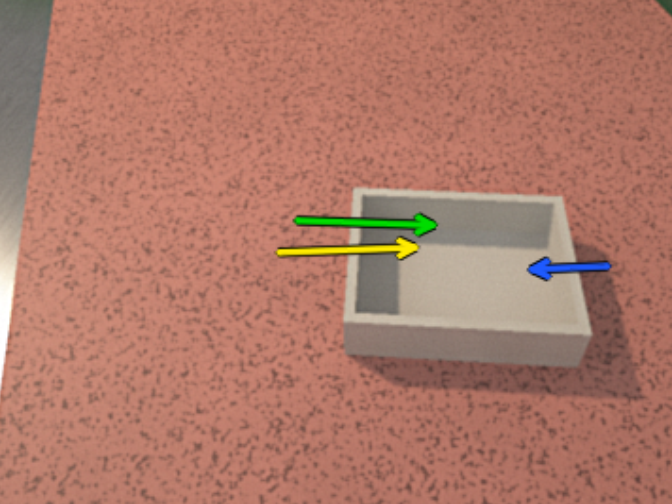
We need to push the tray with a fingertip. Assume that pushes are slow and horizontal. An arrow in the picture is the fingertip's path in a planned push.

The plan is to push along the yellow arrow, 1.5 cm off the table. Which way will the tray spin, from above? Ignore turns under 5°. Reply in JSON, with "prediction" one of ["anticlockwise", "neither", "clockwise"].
{"prediction": "clockwise"}
